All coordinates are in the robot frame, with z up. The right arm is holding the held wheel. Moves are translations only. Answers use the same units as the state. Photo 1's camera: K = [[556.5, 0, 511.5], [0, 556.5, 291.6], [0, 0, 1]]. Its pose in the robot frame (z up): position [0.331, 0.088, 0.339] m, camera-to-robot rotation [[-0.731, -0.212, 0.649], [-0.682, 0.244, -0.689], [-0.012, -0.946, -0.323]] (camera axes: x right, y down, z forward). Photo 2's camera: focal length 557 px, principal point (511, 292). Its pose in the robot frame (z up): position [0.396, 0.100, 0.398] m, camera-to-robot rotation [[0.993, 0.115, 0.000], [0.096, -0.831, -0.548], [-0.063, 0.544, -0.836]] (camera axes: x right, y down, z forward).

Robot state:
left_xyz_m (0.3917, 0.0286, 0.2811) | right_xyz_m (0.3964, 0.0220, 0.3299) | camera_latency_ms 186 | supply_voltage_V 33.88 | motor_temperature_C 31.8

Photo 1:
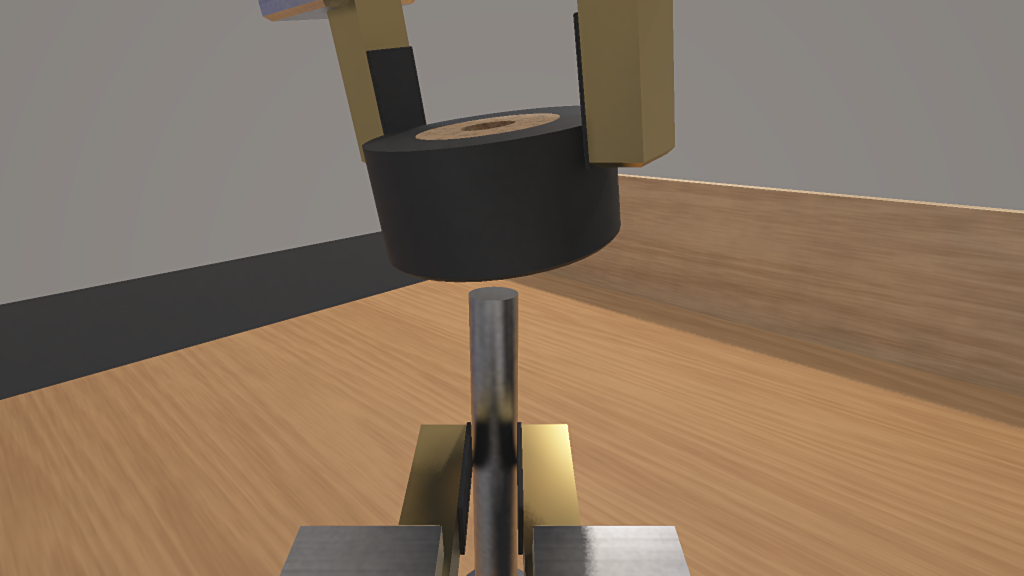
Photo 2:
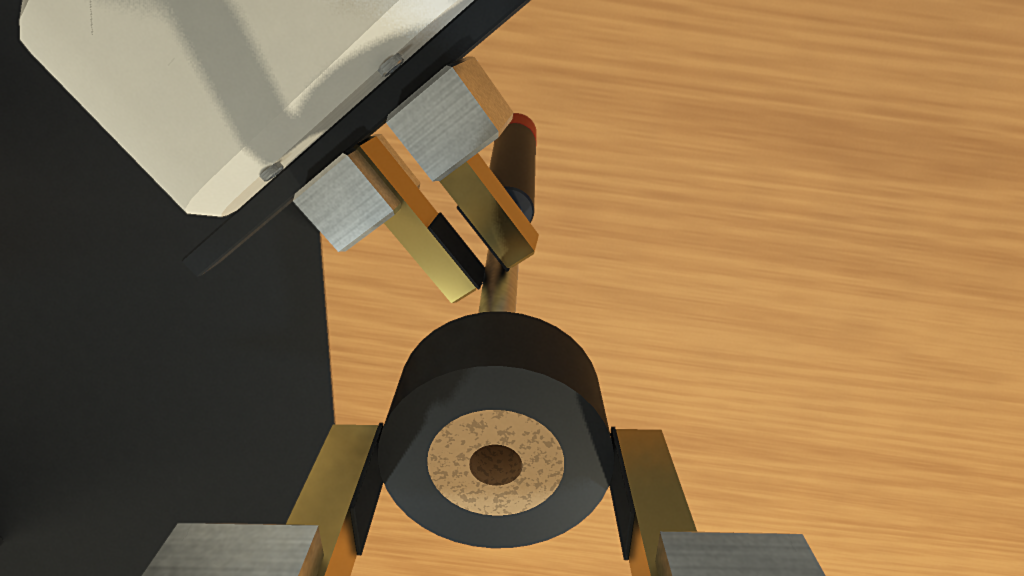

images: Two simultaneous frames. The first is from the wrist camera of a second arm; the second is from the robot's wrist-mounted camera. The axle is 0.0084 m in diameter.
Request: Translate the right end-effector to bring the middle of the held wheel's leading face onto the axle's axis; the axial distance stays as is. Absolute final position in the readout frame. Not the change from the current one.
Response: (0.3941, 0.0269, 0.3302)
